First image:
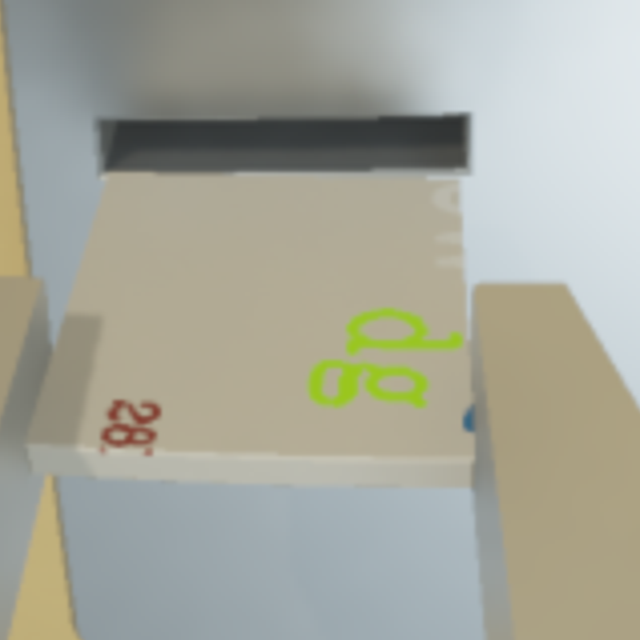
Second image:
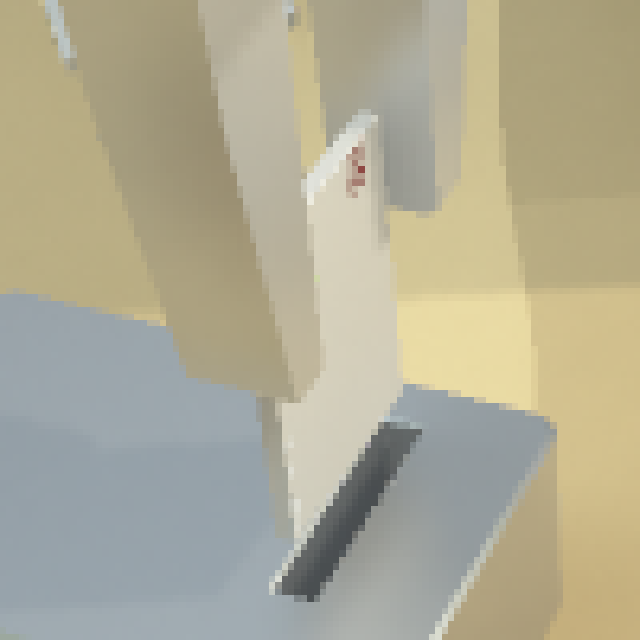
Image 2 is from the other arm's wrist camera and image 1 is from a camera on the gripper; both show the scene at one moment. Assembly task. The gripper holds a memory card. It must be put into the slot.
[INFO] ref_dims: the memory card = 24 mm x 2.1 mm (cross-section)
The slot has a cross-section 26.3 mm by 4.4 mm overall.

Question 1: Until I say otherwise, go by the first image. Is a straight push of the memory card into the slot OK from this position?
Yes. It's lined up and straight, so slide it straight in.

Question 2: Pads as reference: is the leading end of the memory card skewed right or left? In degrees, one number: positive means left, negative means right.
-1
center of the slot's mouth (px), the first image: x=283, y=148
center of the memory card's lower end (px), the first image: x=283, y=188
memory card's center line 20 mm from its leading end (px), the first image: x=263, y=349
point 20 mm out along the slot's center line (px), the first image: x=272, y=296
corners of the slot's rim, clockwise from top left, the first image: x=98, y=122, x=468, y=117, x=468, y=171, x=102, y=175
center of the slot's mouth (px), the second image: x=349, y=505
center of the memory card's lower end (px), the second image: x=341, y=463
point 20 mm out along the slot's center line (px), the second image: x=329, y=346
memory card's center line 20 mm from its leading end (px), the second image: x=322, y=295
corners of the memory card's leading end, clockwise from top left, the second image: x=384, y=388, x=403, y=393, x=296, y=543, x=276, y=538
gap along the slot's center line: 6 mm
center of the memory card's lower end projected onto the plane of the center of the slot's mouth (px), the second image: x=346, y=506
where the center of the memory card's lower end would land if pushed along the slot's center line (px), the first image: x=286, y=150

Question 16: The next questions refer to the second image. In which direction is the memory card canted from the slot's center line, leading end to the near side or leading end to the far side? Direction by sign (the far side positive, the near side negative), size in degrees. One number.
-1
